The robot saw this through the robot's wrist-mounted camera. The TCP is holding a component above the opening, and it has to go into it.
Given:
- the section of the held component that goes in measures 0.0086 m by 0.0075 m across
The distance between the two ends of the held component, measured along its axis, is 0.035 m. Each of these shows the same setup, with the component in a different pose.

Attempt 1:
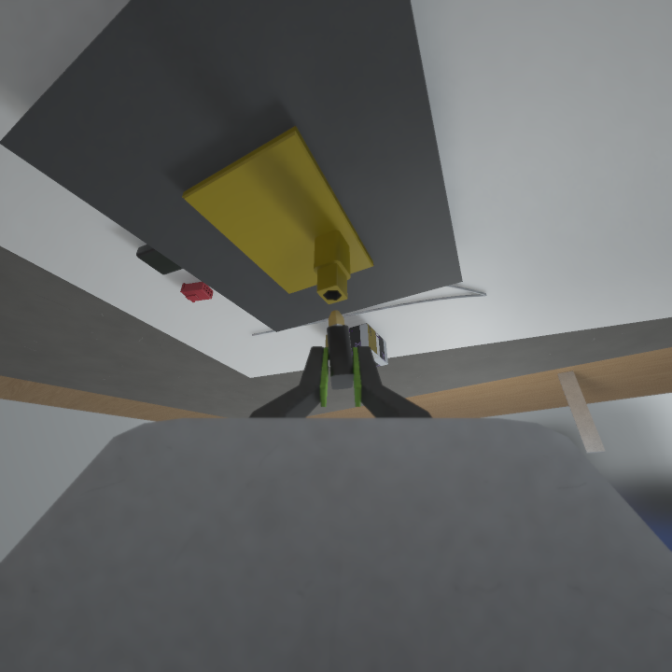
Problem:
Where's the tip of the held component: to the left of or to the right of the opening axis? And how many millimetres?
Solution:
1.4 mm right
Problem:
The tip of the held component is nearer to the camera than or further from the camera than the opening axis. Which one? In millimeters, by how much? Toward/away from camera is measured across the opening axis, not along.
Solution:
2.9 mm nearer
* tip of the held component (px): (335, 311)

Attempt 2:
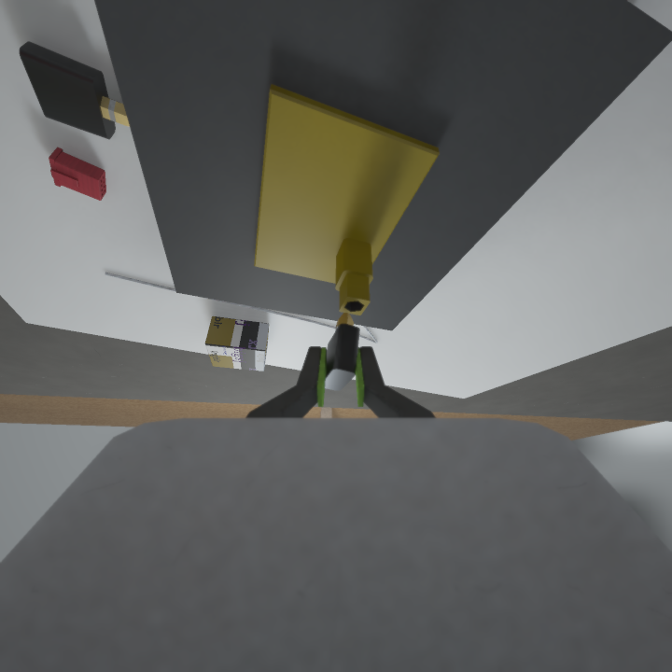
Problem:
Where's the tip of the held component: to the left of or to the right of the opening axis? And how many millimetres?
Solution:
4.0 mm left
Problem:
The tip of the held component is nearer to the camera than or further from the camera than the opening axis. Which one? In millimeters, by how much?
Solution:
4.7 mm further
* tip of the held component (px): (346, 314)
